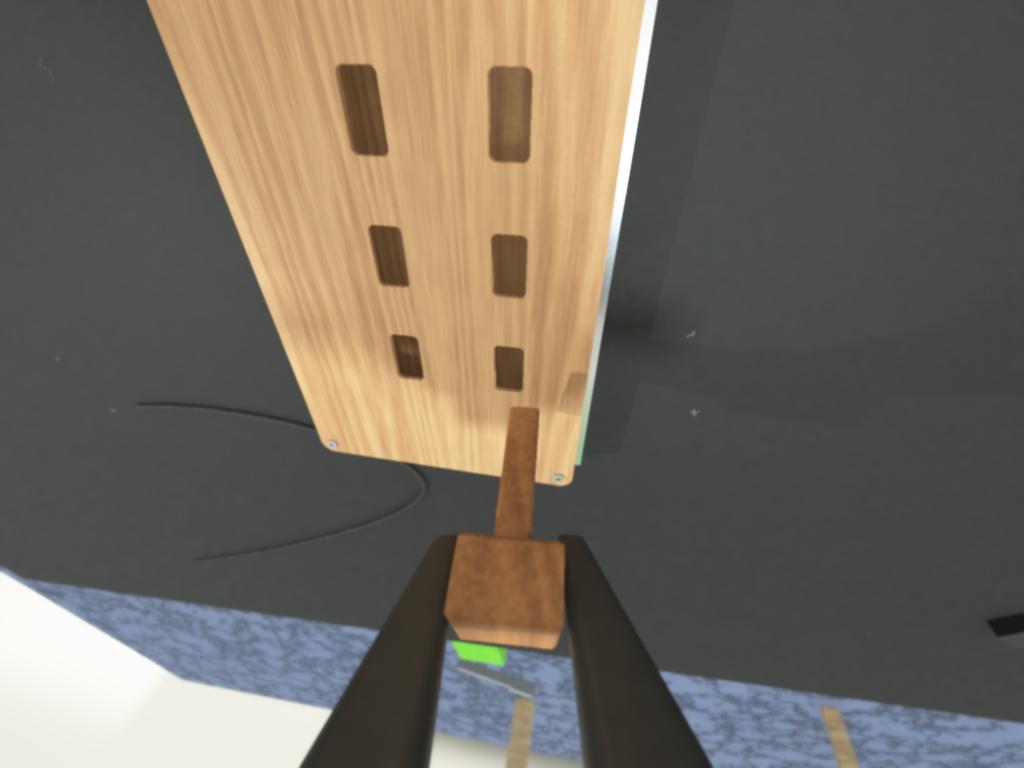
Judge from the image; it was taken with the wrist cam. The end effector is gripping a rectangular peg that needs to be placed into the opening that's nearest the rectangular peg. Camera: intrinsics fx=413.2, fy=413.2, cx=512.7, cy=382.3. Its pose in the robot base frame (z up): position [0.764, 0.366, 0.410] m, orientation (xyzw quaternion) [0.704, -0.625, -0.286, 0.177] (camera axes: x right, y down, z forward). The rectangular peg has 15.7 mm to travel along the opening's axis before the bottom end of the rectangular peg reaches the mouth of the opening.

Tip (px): (524, 423)
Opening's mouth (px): (508, 370)
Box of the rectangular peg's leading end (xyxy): [509, 406, 539, 439]
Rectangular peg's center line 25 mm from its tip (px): (517, 495)
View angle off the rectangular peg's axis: 55.4 degrees
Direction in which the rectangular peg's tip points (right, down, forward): [0.10, -0.76, 0.64]
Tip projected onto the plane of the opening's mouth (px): (531, 393)
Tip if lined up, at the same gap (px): (499, 399)
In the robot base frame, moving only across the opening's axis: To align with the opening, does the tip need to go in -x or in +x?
+x
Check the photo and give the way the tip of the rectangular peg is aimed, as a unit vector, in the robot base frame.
[0.19, 0.09, -0.98]
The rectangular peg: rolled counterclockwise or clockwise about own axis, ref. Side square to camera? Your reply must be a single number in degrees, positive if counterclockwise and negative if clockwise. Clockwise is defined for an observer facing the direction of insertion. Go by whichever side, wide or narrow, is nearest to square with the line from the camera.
+3.0
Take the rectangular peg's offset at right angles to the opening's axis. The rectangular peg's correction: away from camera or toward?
Toward the camera.
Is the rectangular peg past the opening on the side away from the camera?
Yes
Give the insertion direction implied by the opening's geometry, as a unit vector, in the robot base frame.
[0.00, 0.00, -1.00]
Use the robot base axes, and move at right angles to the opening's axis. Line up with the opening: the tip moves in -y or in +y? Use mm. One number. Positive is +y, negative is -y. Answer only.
+8.7
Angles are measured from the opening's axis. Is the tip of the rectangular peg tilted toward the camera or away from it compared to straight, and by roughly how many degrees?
Toward the camera, 10.4°
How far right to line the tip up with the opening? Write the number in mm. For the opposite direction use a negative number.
-9.8
